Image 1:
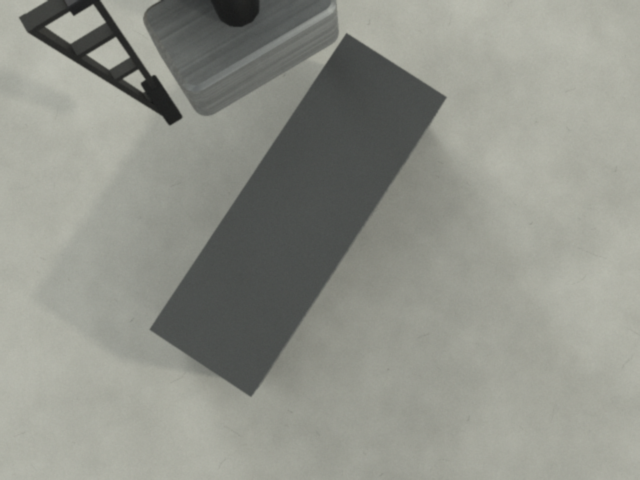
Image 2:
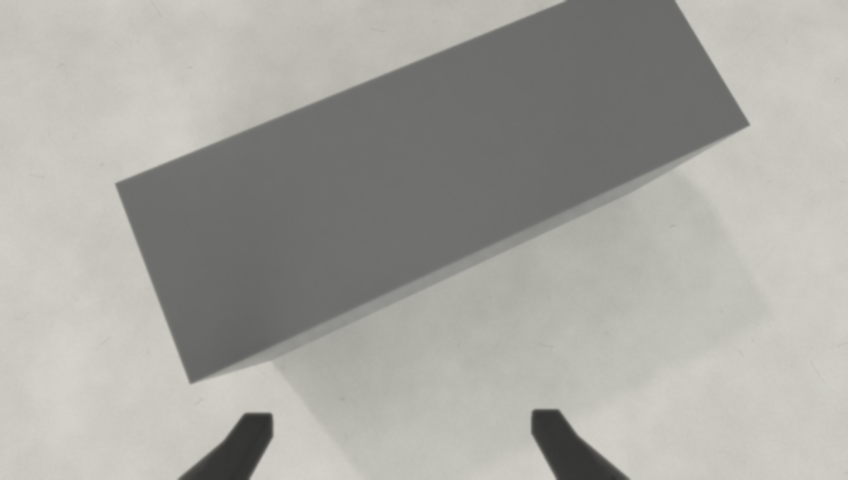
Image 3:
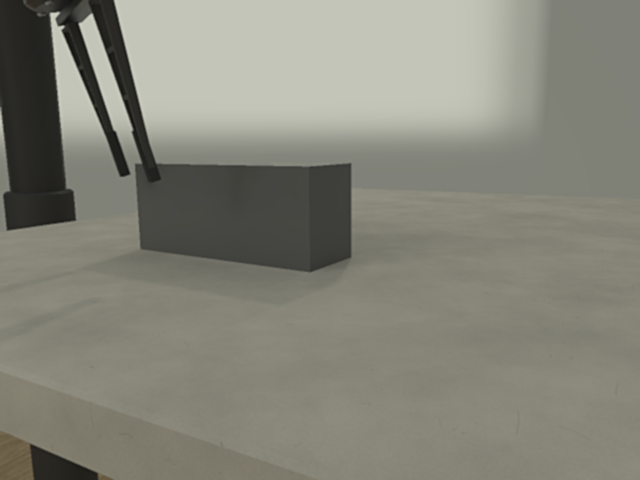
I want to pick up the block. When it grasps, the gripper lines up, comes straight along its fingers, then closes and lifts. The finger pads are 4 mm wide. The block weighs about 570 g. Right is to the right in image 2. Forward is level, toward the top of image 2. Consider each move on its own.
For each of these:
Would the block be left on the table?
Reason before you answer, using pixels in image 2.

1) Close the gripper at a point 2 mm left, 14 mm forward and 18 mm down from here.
Open fingertips: (285, 362) and (506, 360)
Their height above the table: 42 mm
Way in: a finger hits the block at (253, 360).
Answer: Yes.

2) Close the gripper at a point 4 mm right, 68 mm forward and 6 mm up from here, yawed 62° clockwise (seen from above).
Open fingertips: (364, 66) and (477, 274)
Their height above the table: 66 mm
Way in: clear.
The fingers overlap it by 4 mm from their tips.
Width at the pads: 55 mm
Once gripped, the pads press on it head-on.
Weight: about 570 g
Center of mass: (437, 189)
The pads can hold that.
Answer: No.

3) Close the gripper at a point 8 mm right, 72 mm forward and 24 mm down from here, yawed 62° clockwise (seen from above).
Open fingertips: (381, 104) and (476, 272)
Their height above the table: 36 mm
Way in: clear.
The fingers overlap it by 34 mm from their tips.
Width at the pads: 55 mm
Once gripped, the pads press on it head-on.
Weight: about 570 g
Center of mass: (437, 189)
The pads can hold that.
Answer: No.

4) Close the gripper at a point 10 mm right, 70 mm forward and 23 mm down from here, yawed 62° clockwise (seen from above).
Open fingertips: (389, 106) and (483, 277)
Their height above the table: 37 mm
Way in: clear.
The fingers overlap it by 33 mm from their tips.
Width at the pads: 55 mm
Once gripped, the pads press on it head-on.
Weight: about 570 g
Center of mass: (437, 189)
The pads can hold that.
Answer: No.

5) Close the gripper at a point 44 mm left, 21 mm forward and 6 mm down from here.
Open fingertips: (124, 339) and (368, 338)
Their height above the table: 54 mm
Way in: clear.
The fingers overlap it by 16 mm from their tips.
They meet a corner or a slope.
That's too steep for friction to hold.
Answer: Yes.

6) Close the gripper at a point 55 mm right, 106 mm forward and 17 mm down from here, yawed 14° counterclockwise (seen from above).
Open fingertips: (474, 106) and (659, 65)
Their height above the table: 44 mm
Way in: a finger hits the block at (493, 98).
Answer: Yes.
